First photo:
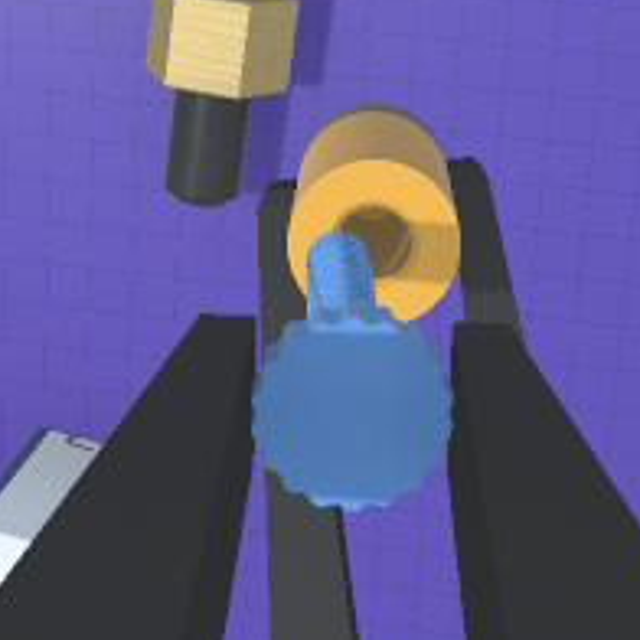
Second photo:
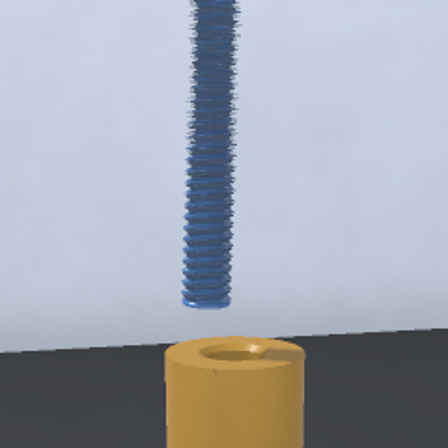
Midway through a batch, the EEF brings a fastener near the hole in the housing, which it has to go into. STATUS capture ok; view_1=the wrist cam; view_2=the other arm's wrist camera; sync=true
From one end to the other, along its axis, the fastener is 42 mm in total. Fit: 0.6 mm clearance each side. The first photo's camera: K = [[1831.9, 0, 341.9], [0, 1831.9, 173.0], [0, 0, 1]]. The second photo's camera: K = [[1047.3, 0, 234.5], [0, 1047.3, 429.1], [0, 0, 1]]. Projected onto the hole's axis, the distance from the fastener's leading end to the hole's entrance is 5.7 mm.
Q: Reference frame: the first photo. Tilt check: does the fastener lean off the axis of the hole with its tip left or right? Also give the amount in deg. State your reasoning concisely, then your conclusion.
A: Tip at (337, 260)
30 mm back along its center line: (347, 363)
If it were straight, that would be at (330, 356)
The difference has a component of 17.3 px right
At about 13.08 px/mm, that's 17.3 / 13.08 = 1.3 mm
Its rear end leans asin(1.3 / 30) = 2° that way, so its tip points left
Answer: Left, 2°

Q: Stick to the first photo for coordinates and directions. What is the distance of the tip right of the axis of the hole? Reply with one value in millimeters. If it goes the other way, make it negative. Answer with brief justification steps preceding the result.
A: Tip at (337, 260), hole at (374, 244)
Gap along the axis ≈ 5.7 mm
Pushed straight in, it lands at (338, 245)
Its miss has a component of 35.7 px left
Scale that way ≈ 10.47 px/mm
Offset = 35.7 / 10.47 = 3.4 mm
Answer: -3.4

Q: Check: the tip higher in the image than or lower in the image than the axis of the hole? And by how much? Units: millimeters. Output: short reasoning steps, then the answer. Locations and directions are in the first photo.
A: Tip at (337, 260), hole at (374, 244)
Gap along the axis ≈ 5.7 mm
Pushed straight in, it lands at (338, 245)
Its miss has a component of 0.8 px down in the image
Scale that way ≈ 10.18 px/mm
Offset = 0.8 / 10.18 = 0.1 mm
Answer: Lower, 0.1 mm
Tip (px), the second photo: (206, 304)
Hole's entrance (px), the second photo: (234, 351)
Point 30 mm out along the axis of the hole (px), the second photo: (234, 85)
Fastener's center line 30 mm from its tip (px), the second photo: (215, 30)
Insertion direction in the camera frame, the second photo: [0.00, 0.95, 0.31]
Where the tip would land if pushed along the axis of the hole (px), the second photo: (206, 351)

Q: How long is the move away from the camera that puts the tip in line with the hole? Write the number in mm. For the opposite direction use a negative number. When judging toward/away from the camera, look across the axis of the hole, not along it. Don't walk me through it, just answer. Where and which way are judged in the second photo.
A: -0.4
